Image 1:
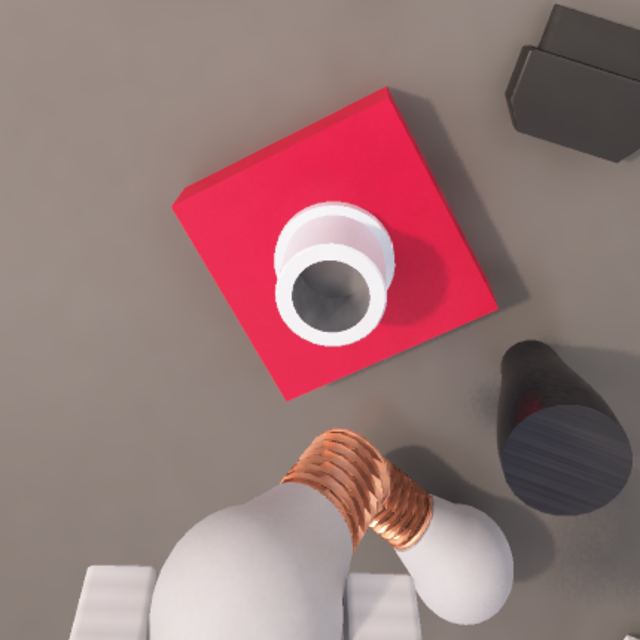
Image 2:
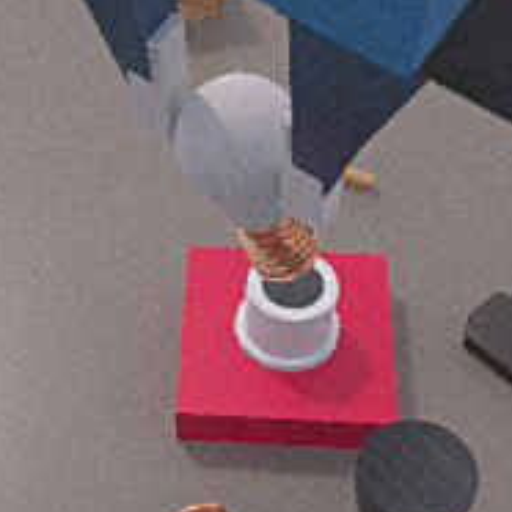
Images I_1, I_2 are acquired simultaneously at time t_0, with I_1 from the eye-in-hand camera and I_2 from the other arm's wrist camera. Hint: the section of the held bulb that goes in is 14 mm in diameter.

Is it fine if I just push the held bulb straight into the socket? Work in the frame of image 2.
Not yet. Swing the held bulb's rear end 23° right and 9° toward the camera, pivoting on its leading end. Shift the held bulb 2 mm right and 16 mm away from the camera. Then guide it straight in.
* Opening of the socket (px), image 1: (330, 296)
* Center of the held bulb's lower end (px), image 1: (351, 466)
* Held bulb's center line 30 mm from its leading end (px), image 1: (242, 619)
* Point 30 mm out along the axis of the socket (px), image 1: (321, 392)
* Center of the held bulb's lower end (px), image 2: (288, 260)
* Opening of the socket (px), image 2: (292, 284)
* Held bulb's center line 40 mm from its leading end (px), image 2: (218, 88)
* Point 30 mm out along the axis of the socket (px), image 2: (305, 191)
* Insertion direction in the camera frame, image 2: [0.00, 0.57, 0.82]
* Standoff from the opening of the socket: 26 mm
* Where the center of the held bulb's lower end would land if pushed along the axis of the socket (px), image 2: (278, 338)
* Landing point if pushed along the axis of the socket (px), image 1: (354, 371)
